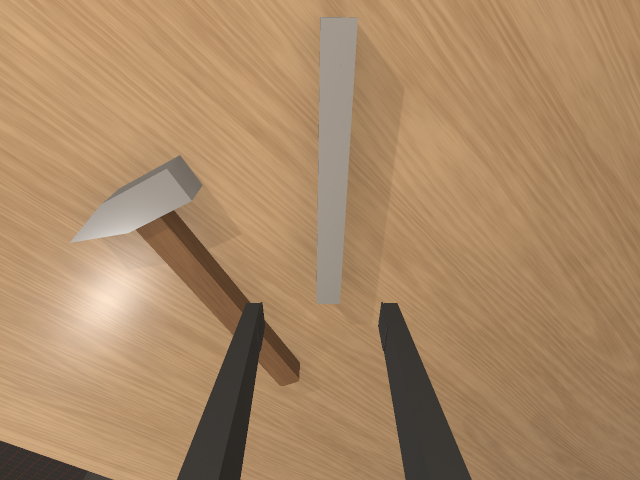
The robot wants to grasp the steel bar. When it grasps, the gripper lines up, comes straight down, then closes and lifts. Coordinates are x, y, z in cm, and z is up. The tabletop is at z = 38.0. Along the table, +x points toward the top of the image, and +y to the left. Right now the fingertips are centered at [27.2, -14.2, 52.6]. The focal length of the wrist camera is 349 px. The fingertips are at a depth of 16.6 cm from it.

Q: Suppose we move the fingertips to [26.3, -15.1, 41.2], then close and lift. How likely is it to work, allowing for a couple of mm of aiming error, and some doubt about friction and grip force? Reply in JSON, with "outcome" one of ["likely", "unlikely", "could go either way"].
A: {"outcome": "could go either way"}
